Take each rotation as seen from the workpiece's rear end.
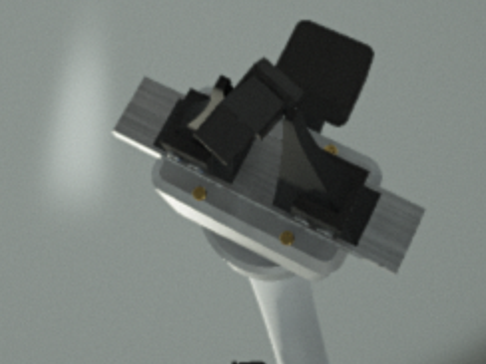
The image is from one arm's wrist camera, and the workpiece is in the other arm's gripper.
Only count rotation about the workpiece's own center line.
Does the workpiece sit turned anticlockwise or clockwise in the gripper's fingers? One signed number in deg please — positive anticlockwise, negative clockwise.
20
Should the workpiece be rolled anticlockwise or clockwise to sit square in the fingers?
clockwise
